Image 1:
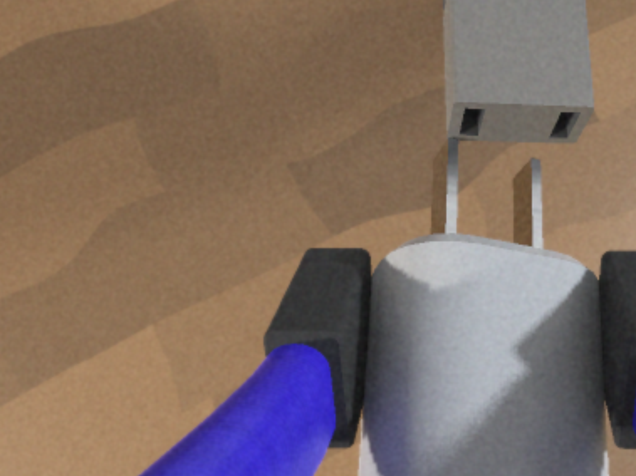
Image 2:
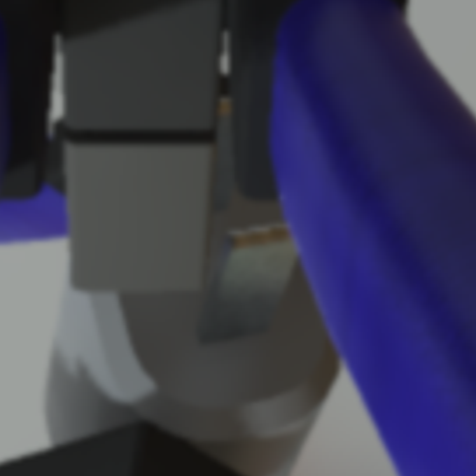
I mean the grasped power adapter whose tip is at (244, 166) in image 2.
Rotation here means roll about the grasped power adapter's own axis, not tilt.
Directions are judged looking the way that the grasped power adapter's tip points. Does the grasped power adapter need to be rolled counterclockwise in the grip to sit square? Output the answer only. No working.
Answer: Yes
